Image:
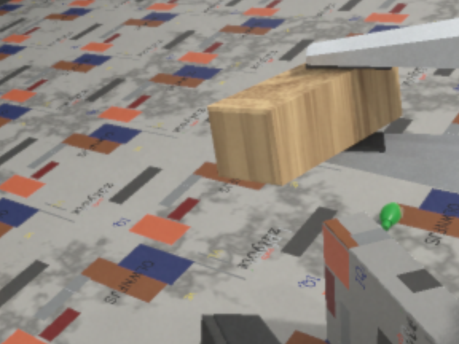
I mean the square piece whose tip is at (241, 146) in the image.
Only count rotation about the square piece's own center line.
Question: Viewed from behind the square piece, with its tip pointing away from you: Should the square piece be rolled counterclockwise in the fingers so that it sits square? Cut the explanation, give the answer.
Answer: yes
